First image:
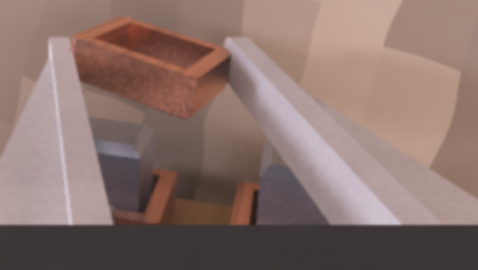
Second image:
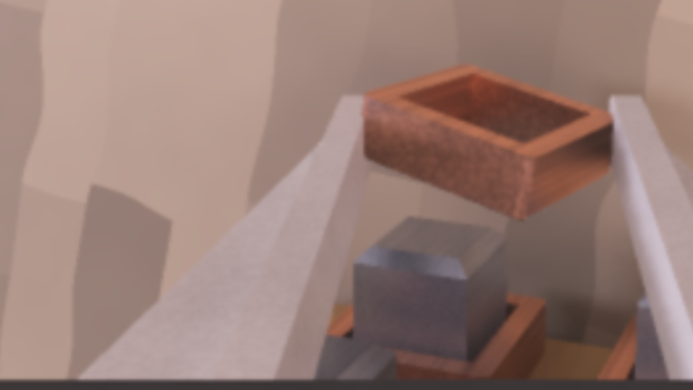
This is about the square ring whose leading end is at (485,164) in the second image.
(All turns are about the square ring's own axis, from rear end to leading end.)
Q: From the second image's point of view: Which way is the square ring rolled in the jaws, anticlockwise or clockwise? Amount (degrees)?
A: 31° clockwise
